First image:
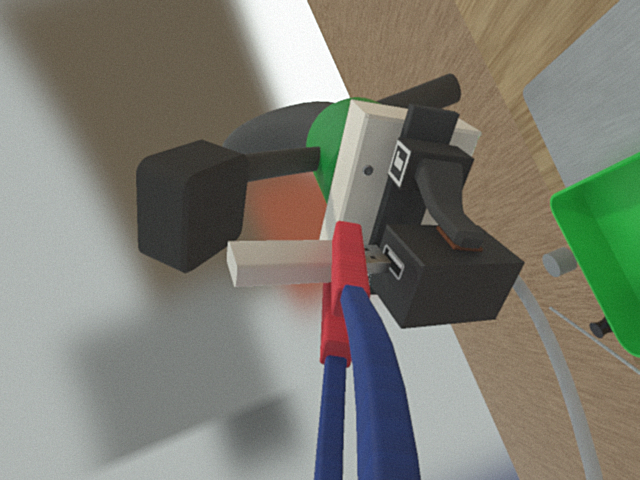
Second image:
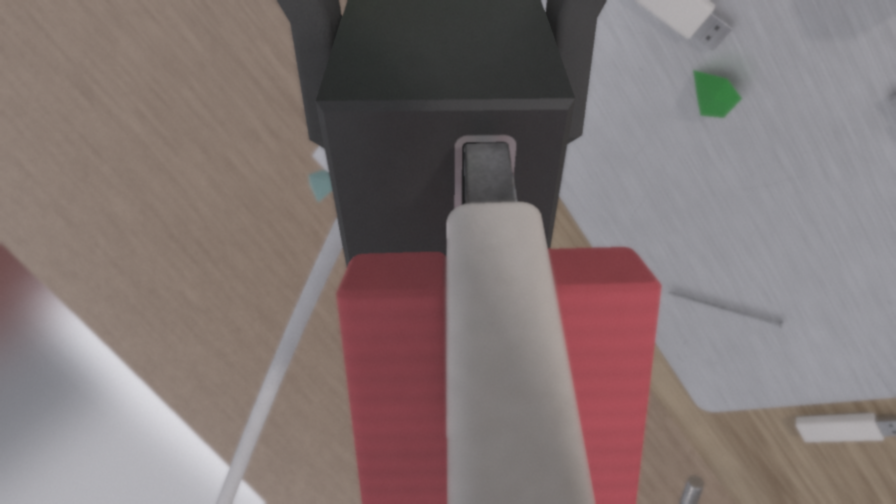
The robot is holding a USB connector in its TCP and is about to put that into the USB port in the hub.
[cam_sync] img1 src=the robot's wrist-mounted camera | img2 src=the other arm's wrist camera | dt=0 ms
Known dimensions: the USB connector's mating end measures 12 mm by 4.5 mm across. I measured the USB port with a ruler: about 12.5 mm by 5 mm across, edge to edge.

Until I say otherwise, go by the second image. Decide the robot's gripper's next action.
Shift the USB connector 2.1 mm away from the camera. Then guide it straight in.
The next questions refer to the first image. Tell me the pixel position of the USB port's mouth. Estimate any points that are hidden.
(392, 261)
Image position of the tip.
(382, 258)
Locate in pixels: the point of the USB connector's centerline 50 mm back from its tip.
(241, 263)
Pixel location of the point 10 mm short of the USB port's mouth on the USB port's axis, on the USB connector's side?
(367, 262)
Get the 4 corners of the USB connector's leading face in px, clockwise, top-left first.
(376, 244), (391, 262), (388, 273), (373, 255)
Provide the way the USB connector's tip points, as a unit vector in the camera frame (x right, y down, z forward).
[0.93, -0.01, 0.37]
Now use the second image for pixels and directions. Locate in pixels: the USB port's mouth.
(483, 188)
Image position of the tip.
(485, 189)
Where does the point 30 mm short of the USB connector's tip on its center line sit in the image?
(507, 453)
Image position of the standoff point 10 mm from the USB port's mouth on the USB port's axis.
(489, 248)
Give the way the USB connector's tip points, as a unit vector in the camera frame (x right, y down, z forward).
[0.00, -0.69, 0.72]
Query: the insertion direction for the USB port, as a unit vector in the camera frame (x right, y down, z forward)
[-0.01, -0.69, 0.72]
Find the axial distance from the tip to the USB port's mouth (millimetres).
3.0 mm
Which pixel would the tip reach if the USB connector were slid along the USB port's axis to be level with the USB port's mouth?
(484, 173)
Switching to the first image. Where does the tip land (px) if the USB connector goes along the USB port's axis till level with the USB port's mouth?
(389, 258)
